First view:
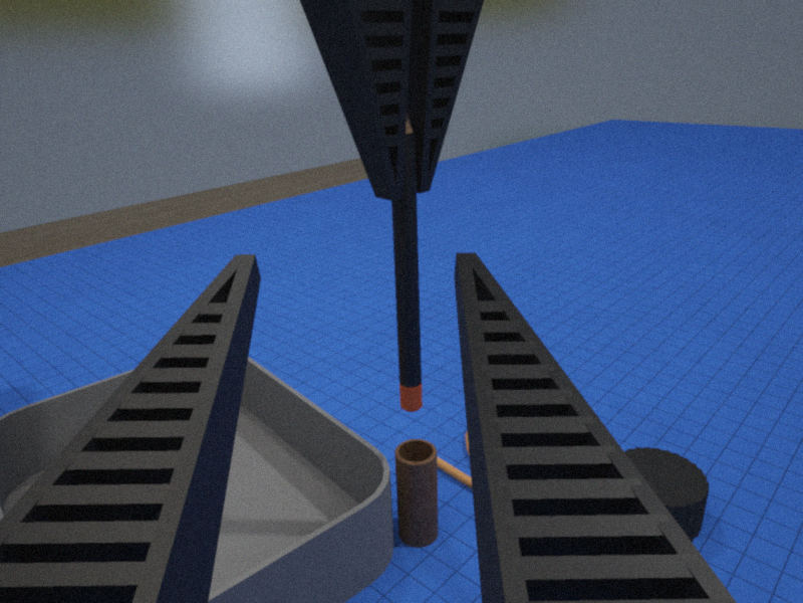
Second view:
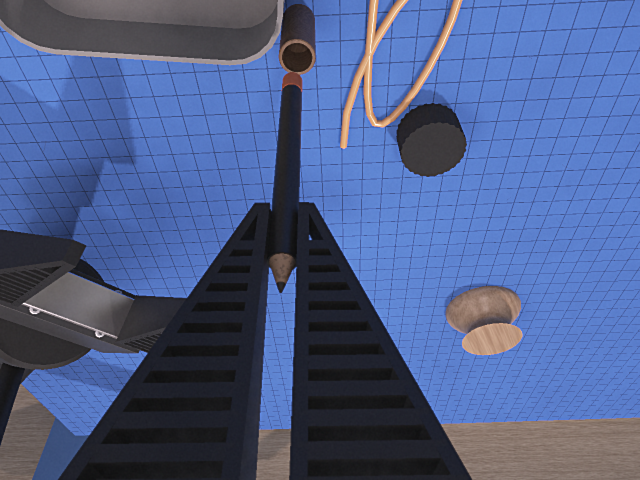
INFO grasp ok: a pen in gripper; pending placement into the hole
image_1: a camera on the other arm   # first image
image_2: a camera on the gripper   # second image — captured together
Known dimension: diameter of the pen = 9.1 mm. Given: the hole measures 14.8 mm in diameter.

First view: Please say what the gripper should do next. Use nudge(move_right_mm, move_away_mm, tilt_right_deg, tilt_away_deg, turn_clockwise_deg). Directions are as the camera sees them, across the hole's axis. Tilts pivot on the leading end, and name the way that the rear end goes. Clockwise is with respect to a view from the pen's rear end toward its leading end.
nudge(1.2, 1.1, 0, 0, 0)
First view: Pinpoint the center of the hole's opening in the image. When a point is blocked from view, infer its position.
(415, 451)
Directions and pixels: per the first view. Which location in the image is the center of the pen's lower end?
(411, 407)
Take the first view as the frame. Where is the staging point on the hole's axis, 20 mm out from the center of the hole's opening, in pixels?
(414, 411)
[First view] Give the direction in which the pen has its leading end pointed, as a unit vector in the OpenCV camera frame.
[0.04, 0.92, 0.39]
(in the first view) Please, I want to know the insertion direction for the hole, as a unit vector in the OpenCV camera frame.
[0.04, 0.92, 0.39]
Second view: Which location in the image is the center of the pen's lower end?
(292, 80)
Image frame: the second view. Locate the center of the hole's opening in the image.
(297, 57)
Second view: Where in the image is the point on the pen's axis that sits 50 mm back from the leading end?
(288, 144)
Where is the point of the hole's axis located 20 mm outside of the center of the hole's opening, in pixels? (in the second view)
(296, 77)
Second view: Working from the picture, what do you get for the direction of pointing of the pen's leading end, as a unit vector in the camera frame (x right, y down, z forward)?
[-0.01, -0.72, 0.69]
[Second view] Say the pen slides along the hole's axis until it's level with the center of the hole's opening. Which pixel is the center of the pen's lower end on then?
(293, 57)
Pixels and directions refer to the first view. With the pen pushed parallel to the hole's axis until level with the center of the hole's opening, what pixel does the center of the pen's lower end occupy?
(413, 452)
